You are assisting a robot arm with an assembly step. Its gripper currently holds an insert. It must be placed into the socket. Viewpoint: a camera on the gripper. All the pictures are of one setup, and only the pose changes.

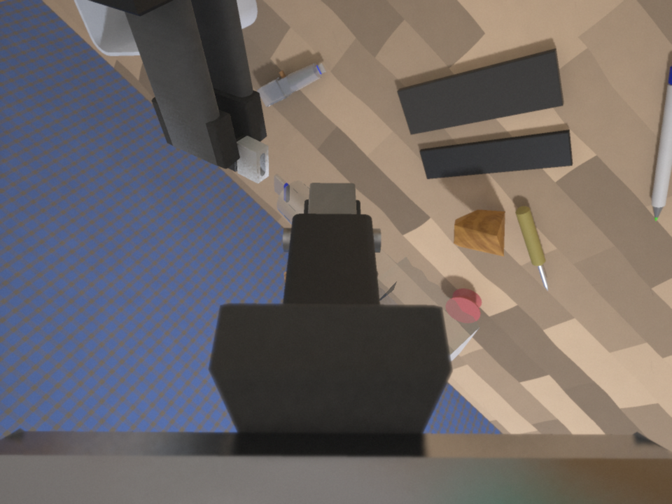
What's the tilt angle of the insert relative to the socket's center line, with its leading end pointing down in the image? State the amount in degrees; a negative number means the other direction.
-14.3
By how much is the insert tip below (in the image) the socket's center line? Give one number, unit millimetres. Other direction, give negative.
2.9
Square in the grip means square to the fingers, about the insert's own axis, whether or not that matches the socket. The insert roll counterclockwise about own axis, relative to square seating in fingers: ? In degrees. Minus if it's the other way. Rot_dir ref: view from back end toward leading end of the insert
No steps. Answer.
-0.7
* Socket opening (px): [262, 164]
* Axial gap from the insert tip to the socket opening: 8.4 mm

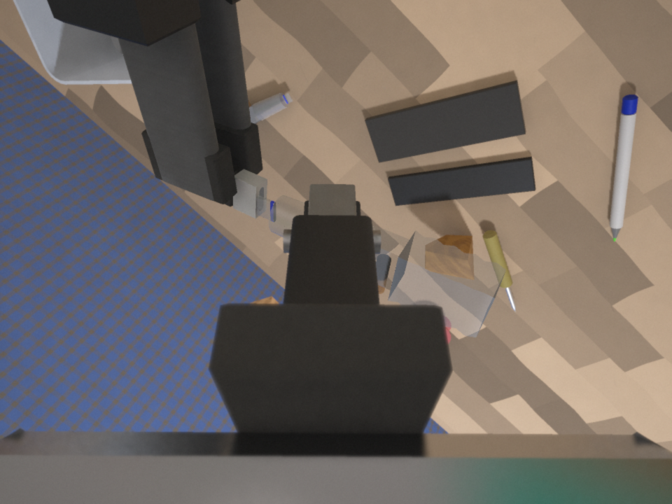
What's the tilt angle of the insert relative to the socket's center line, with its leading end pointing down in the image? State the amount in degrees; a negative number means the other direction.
1.1
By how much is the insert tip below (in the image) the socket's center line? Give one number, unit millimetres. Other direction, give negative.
1.9
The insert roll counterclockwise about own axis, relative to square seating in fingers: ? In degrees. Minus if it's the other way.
-7.7
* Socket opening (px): [261, 199]
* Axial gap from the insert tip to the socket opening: 0.2 mm

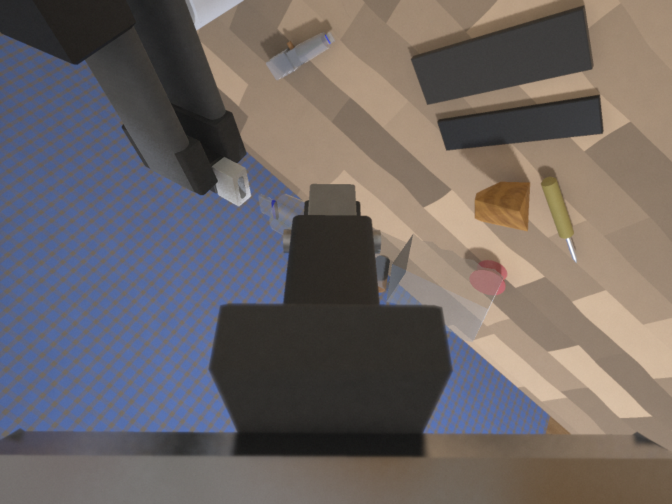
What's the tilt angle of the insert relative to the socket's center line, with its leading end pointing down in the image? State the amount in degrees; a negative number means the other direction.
3.1
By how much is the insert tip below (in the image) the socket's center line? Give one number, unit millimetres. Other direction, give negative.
1.3
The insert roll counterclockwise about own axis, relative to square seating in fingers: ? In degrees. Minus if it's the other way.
0.0
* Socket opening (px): [242, 187]
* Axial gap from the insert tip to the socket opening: 5.9 mm

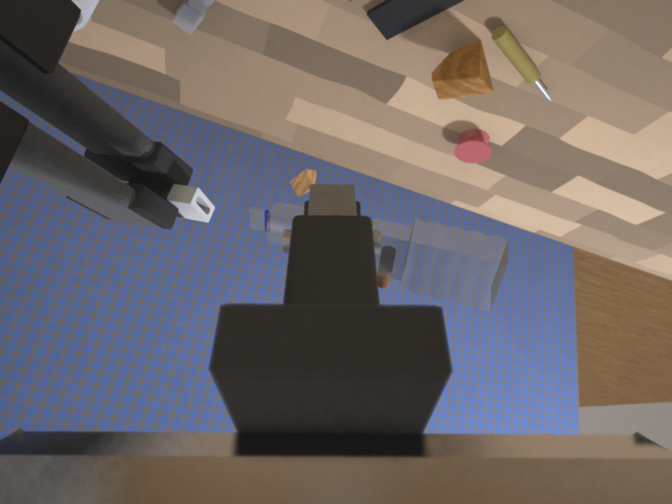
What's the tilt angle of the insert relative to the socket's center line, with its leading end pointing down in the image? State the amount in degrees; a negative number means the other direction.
-3.0
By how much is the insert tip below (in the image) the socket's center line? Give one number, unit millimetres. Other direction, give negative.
0.9
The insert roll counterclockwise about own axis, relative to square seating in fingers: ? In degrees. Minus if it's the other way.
-14.1
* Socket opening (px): [203, 205]
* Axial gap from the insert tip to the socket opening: 15.0 mm

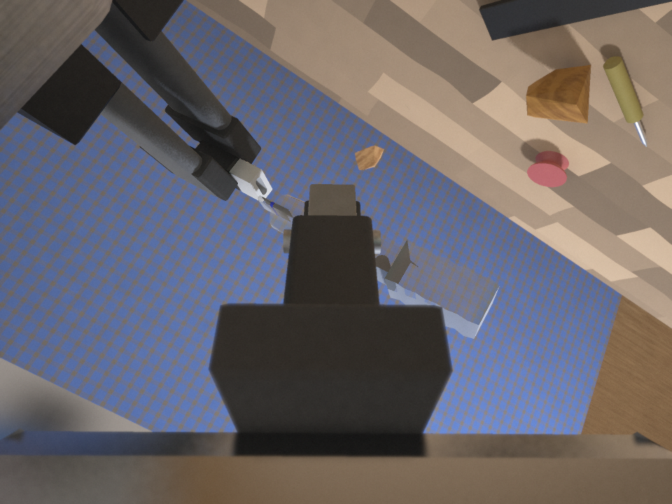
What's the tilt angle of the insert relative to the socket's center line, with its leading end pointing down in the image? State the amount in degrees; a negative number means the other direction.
1.6
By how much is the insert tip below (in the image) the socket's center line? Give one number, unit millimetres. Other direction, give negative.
4.0
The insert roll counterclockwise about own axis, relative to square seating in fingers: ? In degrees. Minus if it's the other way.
20.5
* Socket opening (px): [261, 186]
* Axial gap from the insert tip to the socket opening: 3.7 mm

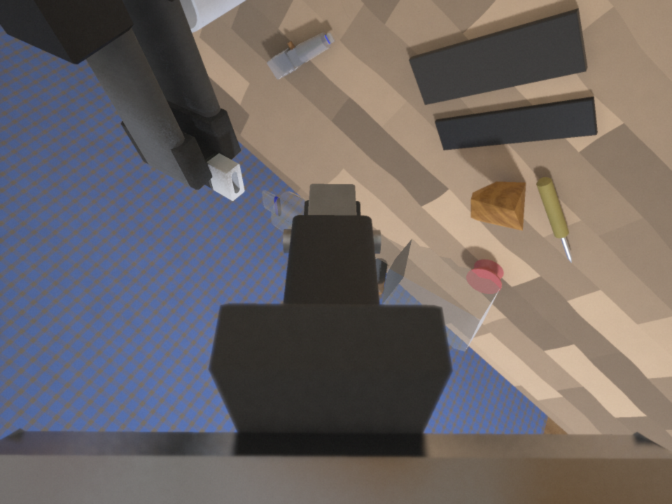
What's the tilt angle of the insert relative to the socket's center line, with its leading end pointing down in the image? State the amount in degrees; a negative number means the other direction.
0.0
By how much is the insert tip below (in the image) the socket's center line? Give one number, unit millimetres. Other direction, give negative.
0.0
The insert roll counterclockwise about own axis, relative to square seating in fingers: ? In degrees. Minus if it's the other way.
0.0
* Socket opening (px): [235, 182]
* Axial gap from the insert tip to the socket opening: 11.2 mm

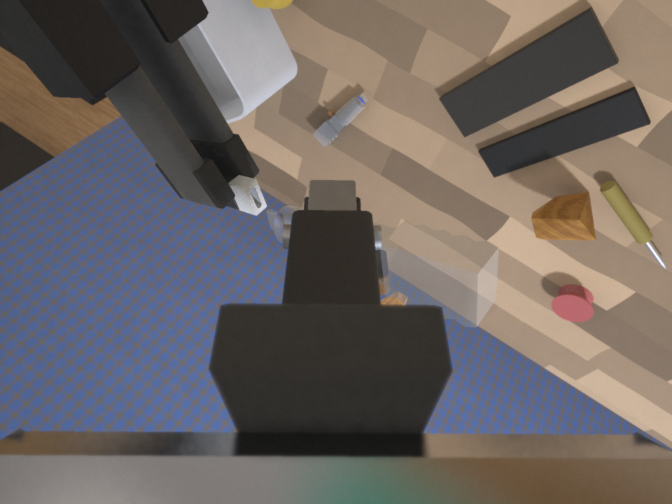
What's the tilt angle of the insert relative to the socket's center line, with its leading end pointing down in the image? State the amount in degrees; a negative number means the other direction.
0.0
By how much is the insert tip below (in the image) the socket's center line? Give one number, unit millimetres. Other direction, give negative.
5.3
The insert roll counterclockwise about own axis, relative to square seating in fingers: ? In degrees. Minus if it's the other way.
-7.5
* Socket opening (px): [256, 197]
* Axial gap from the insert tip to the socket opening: 13.0 mm
